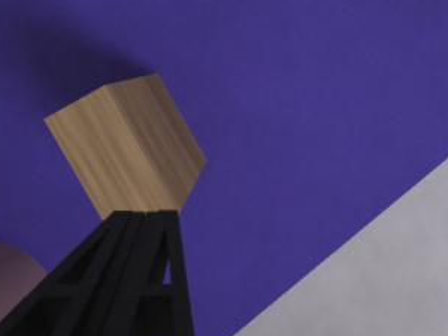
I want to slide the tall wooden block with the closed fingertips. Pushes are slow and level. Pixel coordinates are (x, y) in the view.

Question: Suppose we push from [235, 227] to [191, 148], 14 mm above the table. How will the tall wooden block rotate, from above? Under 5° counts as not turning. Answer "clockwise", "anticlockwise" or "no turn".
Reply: anticlockwise
